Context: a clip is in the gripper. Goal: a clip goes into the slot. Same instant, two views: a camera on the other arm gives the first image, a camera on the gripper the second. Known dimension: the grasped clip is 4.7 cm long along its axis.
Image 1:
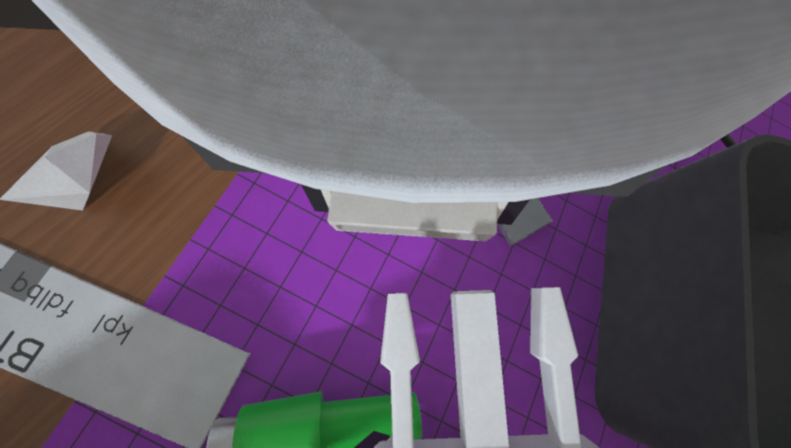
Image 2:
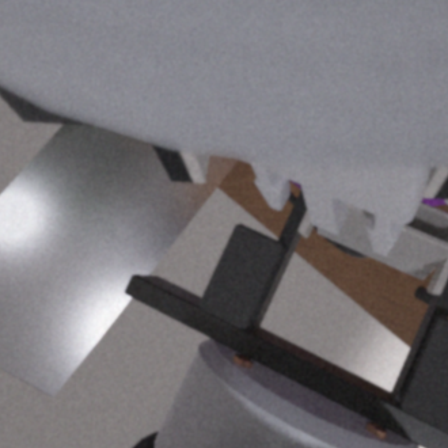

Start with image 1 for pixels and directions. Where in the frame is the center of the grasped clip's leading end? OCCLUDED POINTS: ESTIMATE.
(471, 290)
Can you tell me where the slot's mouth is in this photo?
(410, 232)
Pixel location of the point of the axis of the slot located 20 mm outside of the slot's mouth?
(404, 326)
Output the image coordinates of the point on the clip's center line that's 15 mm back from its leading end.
(478, 383)
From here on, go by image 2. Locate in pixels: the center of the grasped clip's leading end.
(329, 220)
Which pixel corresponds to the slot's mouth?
(391, 206)
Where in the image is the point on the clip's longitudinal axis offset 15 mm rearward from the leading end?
(325, 192)
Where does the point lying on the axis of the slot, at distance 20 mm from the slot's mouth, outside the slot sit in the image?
(406, 174)
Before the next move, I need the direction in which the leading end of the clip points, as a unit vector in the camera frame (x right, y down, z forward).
[0.16, 0.37, 0.91]
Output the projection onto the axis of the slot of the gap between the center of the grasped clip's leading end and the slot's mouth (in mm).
12.0
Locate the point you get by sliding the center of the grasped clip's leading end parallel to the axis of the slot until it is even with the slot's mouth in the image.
(327, 236)
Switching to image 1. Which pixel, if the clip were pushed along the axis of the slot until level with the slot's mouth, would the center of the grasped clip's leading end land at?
(473, 223)
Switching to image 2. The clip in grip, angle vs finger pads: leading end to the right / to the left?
Right
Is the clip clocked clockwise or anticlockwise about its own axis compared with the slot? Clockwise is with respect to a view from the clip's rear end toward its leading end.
Clockwise
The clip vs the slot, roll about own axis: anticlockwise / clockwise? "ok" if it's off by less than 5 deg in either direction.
ok
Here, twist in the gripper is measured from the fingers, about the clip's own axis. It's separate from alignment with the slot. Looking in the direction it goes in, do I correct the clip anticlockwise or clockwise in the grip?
anticlockwise
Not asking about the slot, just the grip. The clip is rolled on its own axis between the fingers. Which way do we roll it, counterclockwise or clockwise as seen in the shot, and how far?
Counterclockwise, 23°
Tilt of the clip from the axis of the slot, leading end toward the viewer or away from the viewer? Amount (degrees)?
1 deg toward
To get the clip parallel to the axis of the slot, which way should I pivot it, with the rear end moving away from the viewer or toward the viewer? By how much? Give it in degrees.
1 deg toward
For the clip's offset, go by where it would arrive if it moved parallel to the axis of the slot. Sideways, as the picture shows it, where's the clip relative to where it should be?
Too far left
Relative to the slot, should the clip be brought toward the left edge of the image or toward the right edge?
It should be brought toward the right edge.
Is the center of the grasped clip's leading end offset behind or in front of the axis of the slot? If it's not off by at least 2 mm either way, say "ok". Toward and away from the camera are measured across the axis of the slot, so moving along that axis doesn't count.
In front
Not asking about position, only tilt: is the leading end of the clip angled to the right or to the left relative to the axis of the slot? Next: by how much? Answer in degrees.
7 deg right
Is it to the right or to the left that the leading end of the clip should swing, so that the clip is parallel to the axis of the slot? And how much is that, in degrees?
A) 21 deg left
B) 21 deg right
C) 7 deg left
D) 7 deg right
C
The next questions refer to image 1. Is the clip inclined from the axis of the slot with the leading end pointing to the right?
No
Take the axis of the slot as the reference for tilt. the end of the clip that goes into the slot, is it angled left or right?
left
